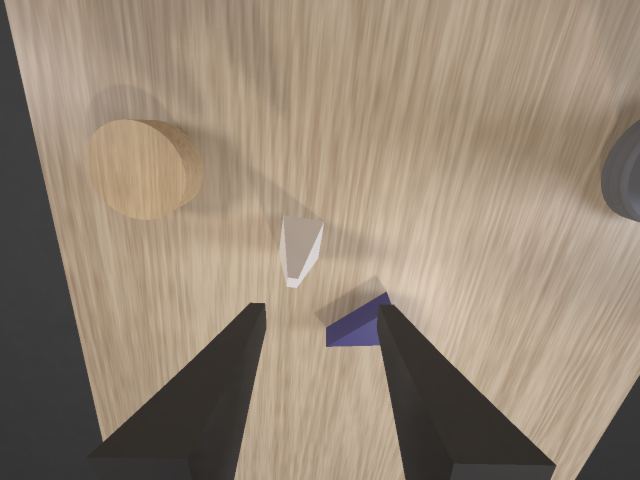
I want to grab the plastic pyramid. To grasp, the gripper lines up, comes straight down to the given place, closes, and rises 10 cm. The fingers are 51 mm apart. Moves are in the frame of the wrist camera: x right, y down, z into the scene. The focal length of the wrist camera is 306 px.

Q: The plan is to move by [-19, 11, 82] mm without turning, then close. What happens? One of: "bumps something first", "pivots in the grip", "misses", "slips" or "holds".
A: misses
